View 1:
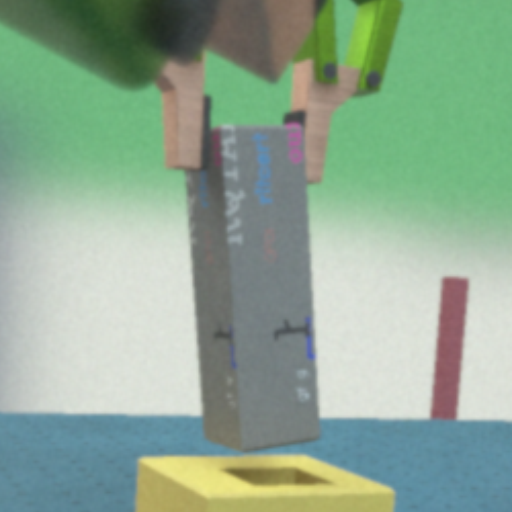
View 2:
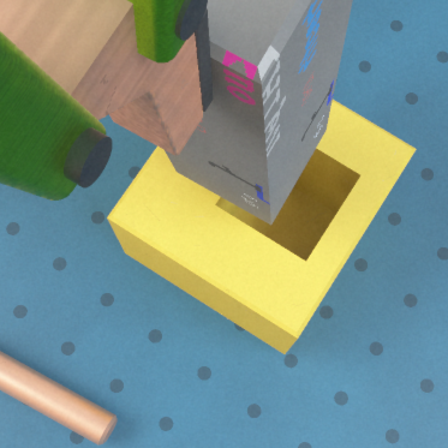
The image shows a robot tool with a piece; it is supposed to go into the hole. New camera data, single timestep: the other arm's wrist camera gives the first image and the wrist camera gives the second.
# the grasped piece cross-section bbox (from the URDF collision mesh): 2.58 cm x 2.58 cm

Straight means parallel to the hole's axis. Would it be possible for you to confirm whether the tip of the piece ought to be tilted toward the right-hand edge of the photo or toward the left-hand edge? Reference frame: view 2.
It ought to be tilted toward the left-hand edge.
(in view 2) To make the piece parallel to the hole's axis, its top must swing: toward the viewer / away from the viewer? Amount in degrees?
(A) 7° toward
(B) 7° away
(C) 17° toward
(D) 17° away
B
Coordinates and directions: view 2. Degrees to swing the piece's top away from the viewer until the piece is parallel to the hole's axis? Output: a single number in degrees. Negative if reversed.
7
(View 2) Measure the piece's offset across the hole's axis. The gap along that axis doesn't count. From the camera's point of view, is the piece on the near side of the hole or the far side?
The far side.
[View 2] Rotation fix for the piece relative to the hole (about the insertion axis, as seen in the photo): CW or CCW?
CW
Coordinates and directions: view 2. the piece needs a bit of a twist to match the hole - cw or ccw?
cw
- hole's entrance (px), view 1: [276, 476]
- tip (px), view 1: [261, 440]
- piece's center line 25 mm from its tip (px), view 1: [256, 357]
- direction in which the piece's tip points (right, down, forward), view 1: [0.06, 0.98, 0.17]
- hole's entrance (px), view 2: [288, 190]
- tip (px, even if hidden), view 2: [251, 152]
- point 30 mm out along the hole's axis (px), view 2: [302, 142]
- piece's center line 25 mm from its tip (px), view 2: [246, 118]
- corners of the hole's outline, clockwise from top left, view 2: [271, 121], [361, 175], [306, 261], [215, 205]
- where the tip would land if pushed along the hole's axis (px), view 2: [249, 165]
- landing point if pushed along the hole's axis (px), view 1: [259, 468]
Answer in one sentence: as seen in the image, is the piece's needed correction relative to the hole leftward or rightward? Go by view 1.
Its needed correction is rightward.
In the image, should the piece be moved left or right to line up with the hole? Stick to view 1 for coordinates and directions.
Right
